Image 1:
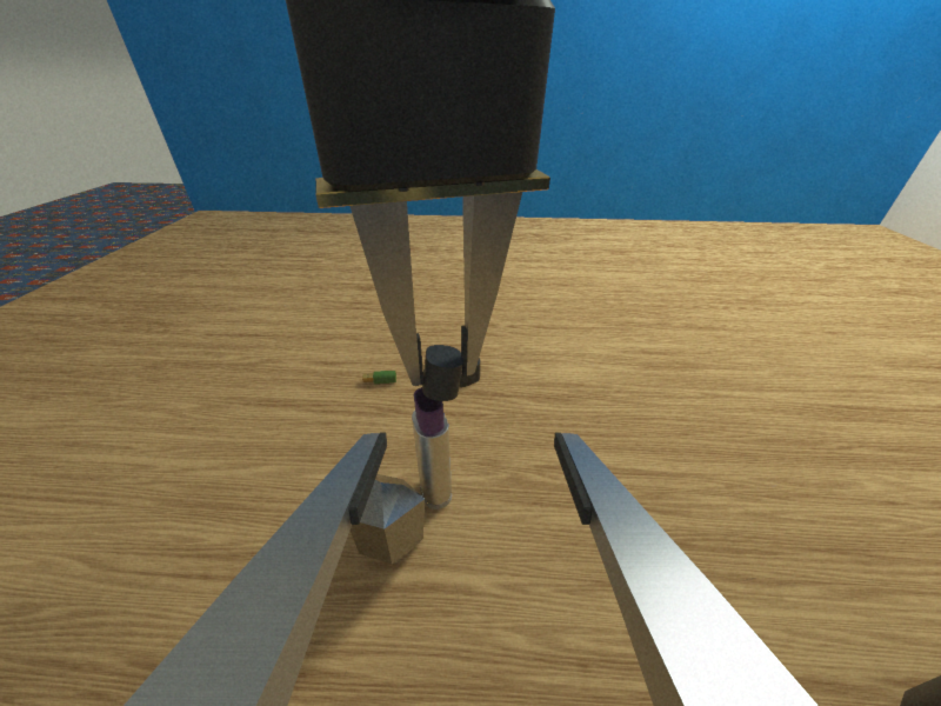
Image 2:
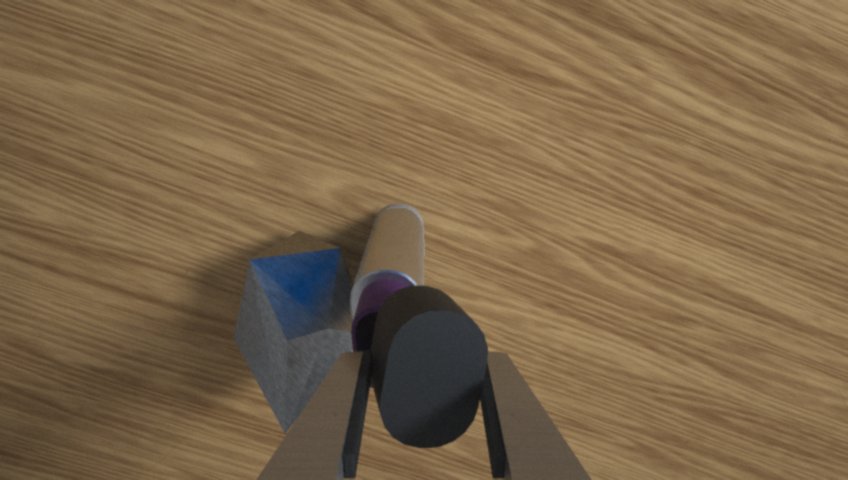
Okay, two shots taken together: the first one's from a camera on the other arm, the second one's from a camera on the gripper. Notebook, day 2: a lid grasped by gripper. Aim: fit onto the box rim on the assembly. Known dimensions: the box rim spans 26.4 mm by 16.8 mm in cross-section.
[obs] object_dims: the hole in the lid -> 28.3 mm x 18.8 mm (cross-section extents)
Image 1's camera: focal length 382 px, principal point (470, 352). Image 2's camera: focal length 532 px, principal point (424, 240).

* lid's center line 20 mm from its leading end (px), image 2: (430, 373)
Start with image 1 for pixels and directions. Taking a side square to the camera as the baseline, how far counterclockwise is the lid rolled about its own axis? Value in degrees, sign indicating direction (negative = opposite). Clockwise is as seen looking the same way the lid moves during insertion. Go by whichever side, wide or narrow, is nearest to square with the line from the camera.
8
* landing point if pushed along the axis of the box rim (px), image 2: (414, 336)
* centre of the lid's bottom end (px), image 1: (439, 387)
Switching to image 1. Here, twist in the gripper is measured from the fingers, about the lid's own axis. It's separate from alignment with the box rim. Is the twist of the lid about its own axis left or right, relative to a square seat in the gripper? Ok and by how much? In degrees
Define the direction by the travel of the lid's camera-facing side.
left, 10°
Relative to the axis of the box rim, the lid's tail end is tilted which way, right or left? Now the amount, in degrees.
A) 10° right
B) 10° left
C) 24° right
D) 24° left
A
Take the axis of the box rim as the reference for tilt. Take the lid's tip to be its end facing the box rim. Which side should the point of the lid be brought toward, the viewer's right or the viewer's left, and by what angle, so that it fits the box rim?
The viewer's right, 10°
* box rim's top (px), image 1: (428, 399)
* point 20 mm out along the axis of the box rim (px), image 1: (426, 376)
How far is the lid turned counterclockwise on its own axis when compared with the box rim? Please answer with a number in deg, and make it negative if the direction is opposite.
-13
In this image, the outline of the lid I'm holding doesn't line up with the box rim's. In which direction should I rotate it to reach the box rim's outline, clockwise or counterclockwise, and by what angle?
Counterclockwise, 13°.
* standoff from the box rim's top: 4.3 mm
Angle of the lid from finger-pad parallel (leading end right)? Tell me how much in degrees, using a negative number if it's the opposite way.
-12
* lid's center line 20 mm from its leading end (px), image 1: (443, 361)
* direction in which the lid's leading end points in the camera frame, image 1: [-0.15, 0.90, 0.41]
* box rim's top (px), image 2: (382, 349)
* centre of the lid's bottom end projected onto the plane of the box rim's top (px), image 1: (440, 392)
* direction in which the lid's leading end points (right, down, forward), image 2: [-0.20, -0.15, 0.97]
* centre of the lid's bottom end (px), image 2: (414, 344)
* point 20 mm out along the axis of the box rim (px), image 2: (376, 389)
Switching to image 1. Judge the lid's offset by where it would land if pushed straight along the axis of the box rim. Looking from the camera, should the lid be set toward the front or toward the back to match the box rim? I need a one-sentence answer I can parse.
It should be set toward the front.
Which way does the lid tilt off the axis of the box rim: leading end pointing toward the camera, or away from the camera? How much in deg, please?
toward, 11°
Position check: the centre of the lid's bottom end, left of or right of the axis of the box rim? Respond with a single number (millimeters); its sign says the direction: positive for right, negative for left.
8.3
